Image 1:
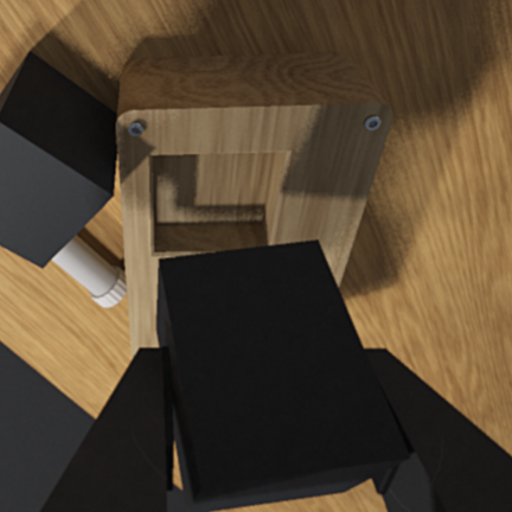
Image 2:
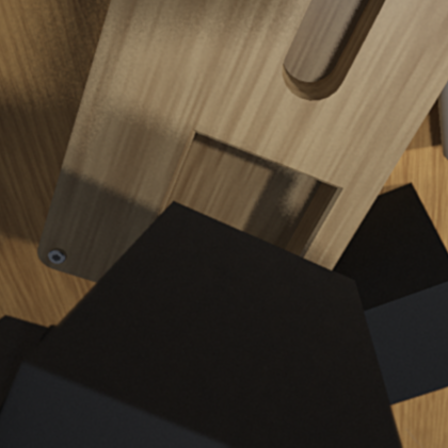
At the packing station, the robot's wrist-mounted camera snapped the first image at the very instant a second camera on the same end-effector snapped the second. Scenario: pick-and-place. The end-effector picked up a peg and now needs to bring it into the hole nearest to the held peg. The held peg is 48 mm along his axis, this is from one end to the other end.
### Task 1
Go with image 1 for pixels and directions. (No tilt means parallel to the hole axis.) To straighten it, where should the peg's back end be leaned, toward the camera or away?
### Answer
It should be leaned toward the camera.
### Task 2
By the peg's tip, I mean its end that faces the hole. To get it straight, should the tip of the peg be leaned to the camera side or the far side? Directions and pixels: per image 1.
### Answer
Lean it 15° to the far side.
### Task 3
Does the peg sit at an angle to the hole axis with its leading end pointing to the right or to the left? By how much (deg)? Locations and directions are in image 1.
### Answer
left, 5 deg
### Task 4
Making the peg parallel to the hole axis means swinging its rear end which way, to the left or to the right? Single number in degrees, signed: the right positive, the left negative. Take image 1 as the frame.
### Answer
-5
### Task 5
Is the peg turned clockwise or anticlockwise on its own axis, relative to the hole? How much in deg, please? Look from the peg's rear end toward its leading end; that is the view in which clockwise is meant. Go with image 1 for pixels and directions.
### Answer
0 deg
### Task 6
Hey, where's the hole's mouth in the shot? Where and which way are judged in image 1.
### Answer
(215, 208)
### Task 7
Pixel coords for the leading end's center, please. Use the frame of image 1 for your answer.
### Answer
(228, 288)
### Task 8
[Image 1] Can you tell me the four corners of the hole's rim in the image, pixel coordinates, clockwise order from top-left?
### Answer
(152, 156), (287, 153), (269, 252), (153, 254)
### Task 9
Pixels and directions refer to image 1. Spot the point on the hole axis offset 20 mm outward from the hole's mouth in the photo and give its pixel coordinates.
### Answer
(222, 251)
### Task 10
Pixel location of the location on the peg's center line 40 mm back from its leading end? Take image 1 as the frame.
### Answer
(272, 451)
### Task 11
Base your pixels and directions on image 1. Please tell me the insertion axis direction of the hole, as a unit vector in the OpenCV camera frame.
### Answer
[0.03, -0.64, 0.77]
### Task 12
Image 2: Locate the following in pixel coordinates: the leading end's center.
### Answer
(225, 325)
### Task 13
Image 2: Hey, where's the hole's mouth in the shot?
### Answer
(239, 222)
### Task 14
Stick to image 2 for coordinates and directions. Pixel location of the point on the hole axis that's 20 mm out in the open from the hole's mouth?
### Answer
(231, 274)
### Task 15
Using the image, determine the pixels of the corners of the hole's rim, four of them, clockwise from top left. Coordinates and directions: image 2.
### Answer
(194, 133), (338, 189), (277, 296), (145, 253)
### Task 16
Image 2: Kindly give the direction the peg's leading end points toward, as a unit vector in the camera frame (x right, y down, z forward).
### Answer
[0.00, -0.13, 0.99]
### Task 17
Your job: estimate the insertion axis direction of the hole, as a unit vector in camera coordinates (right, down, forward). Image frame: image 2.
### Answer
[-0.03, -0.40, 0.92]
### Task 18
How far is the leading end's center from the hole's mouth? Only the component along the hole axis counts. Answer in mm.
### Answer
34.2 mm
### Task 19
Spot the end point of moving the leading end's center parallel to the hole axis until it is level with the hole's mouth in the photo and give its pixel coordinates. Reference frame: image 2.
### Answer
(240, 222)
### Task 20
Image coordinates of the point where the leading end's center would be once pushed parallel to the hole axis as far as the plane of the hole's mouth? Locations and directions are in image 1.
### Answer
(214, 208)
